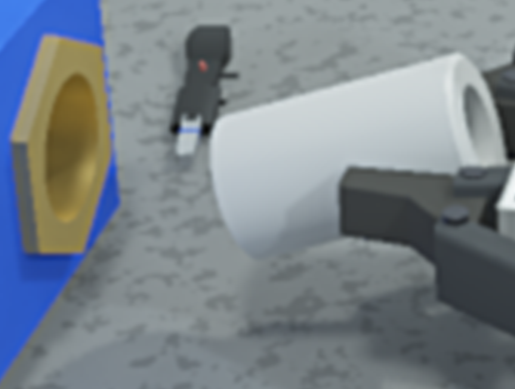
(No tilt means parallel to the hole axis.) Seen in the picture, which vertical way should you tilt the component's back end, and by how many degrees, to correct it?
Down, 18°

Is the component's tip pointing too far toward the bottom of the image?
Yes

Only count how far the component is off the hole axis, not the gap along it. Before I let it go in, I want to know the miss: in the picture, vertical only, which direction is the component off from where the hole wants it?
Down

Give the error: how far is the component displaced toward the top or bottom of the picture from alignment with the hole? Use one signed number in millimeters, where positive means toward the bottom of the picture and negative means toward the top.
+5.0 mm

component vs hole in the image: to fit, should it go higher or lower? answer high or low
high

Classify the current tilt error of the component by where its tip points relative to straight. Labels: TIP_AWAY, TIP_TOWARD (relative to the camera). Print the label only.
TIP_AWAY

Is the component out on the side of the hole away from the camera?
Yes
